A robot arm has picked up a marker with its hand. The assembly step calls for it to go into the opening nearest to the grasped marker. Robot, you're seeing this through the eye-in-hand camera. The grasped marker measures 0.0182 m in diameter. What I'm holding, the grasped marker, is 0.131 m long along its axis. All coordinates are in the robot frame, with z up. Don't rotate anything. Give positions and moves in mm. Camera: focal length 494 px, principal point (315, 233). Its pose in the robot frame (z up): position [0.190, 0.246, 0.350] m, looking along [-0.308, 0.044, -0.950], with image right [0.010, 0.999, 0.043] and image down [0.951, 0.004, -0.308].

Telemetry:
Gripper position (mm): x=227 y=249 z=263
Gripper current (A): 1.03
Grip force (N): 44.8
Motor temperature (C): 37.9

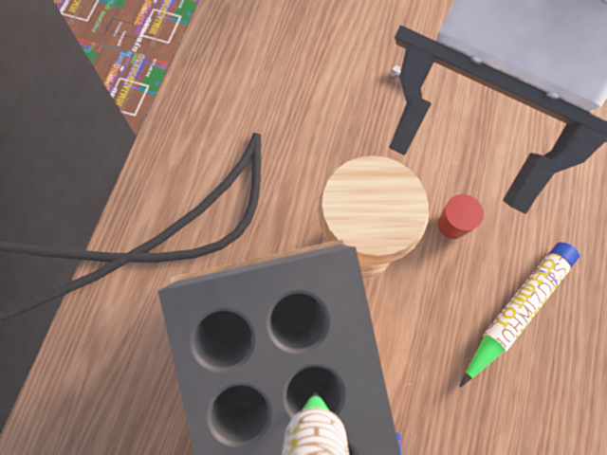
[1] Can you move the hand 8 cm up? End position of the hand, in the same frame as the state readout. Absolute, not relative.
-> x=227 y=249 z=343
